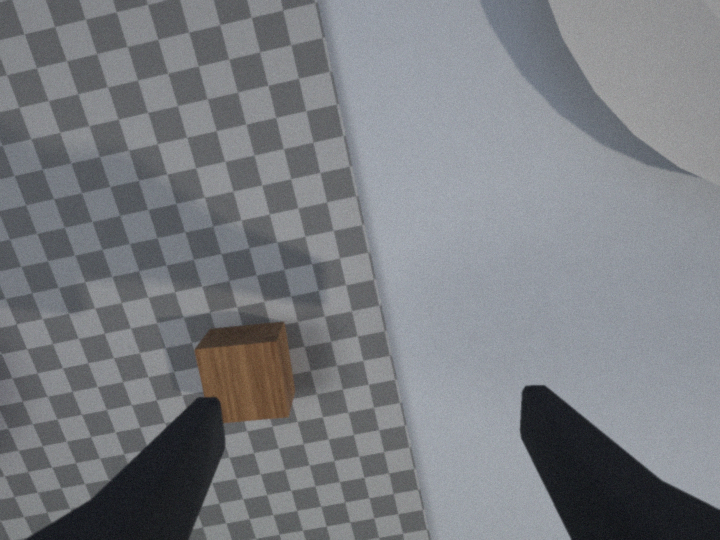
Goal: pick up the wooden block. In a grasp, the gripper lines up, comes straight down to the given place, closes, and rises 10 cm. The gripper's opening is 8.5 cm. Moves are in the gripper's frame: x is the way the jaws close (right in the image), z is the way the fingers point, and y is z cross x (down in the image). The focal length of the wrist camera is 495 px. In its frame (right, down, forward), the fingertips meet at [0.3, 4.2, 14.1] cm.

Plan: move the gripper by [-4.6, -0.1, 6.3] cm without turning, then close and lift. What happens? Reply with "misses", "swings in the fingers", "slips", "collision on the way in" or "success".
success

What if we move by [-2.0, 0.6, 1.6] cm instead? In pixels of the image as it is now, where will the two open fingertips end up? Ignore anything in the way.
[175, 413] and [440, 403]

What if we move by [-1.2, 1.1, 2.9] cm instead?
[214, 404] and [457, 395]

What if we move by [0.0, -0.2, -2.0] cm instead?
[200, 461] and [546, 450]

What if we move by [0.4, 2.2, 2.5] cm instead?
[260, 436] and [505, 427]

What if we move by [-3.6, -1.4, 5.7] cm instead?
[166, 311] and [384, 303]

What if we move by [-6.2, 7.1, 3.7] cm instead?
[114, 531] and [327, 524]
